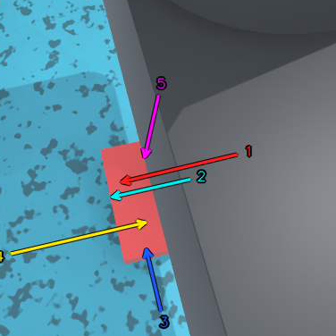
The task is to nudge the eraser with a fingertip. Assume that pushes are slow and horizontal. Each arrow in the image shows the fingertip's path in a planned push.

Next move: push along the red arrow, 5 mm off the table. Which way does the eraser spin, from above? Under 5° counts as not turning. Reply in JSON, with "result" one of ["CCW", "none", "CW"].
{"result": "CCW"}
